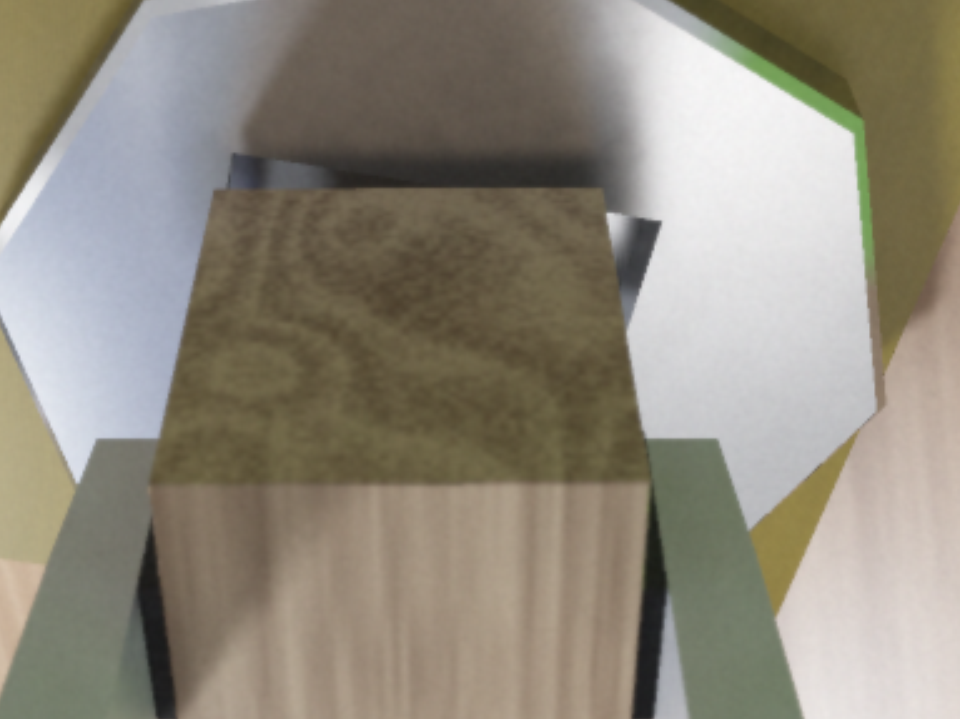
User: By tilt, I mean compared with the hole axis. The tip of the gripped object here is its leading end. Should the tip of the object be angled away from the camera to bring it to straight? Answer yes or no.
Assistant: no
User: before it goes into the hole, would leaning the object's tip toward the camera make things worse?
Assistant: no
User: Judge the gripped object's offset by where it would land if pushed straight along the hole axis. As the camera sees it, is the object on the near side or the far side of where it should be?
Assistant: the near side
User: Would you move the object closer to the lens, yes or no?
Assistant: No
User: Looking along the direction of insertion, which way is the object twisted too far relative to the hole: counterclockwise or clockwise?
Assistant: counterclockwise
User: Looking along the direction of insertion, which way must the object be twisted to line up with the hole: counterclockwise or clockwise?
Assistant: clockwise
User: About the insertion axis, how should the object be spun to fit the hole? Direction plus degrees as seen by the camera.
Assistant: CW 11.0°
